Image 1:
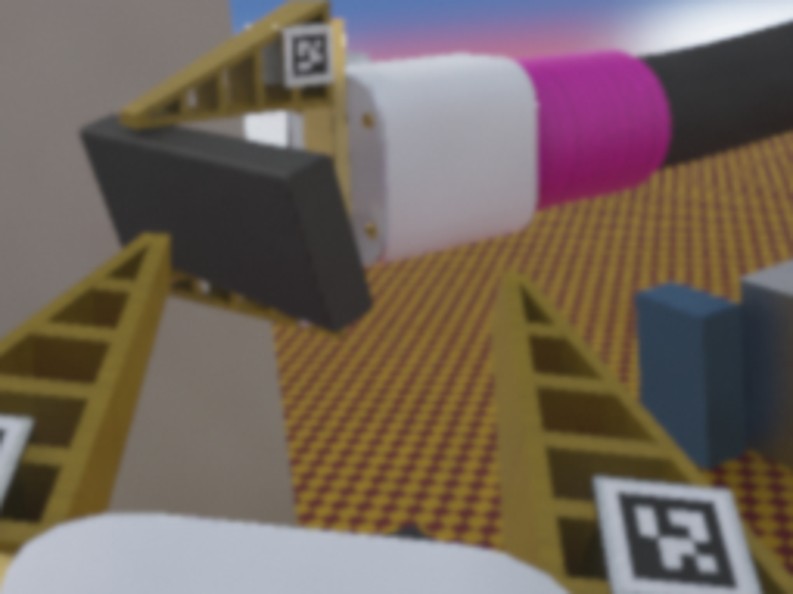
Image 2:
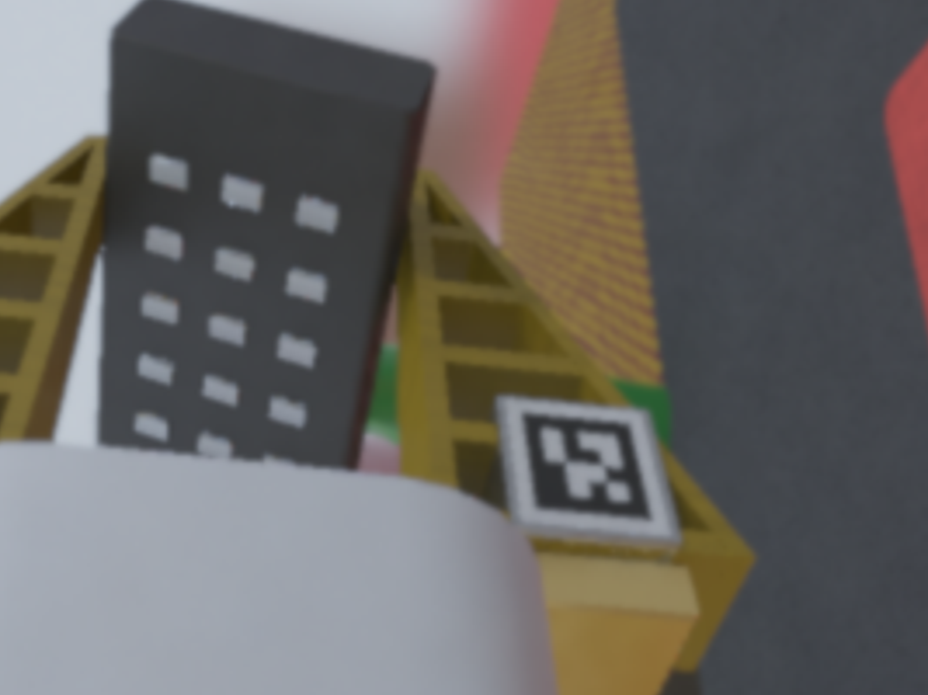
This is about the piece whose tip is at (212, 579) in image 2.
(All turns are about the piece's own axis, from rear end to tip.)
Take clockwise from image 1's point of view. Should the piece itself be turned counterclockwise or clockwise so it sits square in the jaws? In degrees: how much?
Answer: clockwise, 16 deg
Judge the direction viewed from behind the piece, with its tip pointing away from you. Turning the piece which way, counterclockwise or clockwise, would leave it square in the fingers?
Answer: counterclockwise
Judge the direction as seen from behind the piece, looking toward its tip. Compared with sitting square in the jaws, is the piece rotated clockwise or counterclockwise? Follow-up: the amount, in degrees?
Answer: clockwise, 16 deg
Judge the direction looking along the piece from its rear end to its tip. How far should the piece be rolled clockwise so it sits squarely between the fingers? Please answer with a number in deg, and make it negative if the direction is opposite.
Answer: -16
